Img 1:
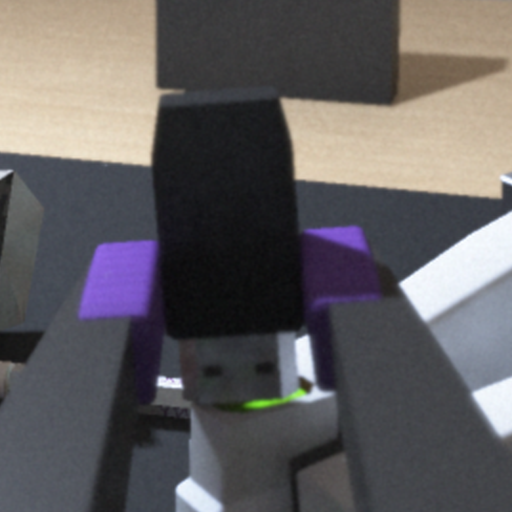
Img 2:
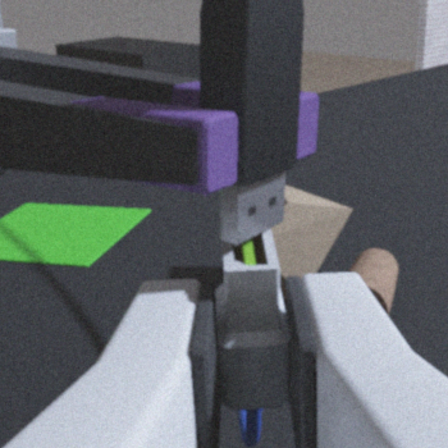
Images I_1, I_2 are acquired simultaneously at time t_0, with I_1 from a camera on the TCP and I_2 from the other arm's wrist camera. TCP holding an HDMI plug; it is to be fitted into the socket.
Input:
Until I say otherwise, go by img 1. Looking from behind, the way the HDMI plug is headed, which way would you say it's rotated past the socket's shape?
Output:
Clockwise.
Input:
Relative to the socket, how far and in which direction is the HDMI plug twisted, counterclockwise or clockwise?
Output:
It's twisted 34° clockwise.
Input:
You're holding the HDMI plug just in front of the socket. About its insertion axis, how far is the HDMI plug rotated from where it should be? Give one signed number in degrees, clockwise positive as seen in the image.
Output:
+34°
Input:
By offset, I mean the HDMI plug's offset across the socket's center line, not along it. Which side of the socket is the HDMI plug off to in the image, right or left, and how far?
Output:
Left, 3 mm
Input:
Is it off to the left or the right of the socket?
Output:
left
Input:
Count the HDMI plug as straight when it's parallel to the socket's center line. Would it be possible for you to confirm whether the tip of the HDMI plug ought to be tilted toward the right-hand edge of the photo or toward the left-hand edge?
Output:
It ought to be tilted toward the left-hand edge.
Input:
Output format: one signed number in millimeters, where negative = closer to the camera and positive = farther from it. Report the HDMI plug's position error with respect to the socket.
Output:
-2
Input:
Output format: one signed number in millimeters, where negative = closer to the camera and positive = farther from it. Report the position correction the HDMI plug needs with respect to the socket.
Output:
2
